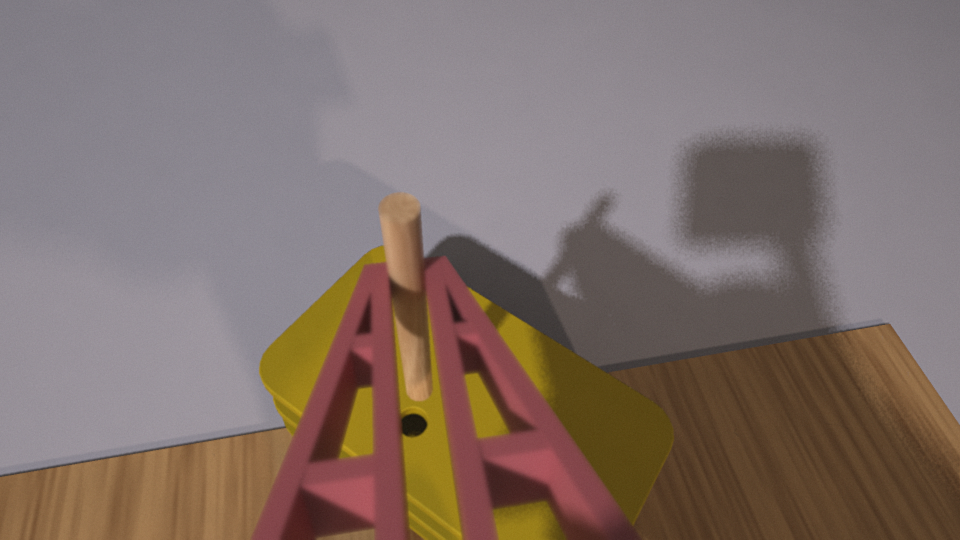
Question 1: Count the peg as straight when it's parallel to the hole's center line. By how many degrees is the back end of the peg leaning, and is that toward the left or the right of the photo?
2°, toward the left.
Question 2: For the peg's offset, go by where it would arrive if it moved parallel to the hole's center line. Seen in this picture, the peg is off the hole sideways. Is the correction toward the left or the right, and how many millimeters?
Toward the left, 2.0 mm
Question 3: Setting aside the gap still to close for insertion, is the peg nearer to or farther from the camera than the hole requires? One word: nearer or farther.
farther
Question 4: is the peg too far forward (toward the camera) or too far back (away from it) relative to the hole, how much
too far back, 2.0 mm
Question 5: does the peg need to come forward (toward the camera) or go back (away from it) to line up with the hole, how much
forward, 2.0 mm
